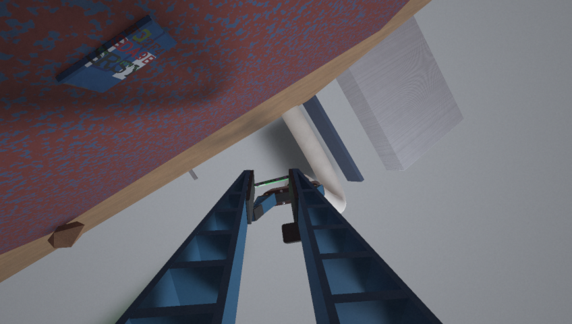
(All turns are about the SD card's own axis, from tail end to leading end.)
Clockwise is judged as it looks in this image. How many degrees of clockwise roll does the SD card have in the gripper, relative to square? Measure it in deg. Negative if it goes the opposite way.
-12.1
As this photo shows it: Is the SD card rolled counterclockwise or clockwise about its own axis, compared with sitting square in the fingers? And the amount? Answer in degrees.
counterclockwise, 12.1°
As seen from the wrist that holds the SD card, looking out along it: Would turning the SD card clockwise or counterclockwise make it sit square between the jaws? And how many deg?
clockwise, 12.1°
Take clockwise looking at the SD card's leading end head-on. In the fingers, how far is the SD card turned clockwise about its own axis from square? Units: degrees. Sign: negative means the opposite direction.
+12.1
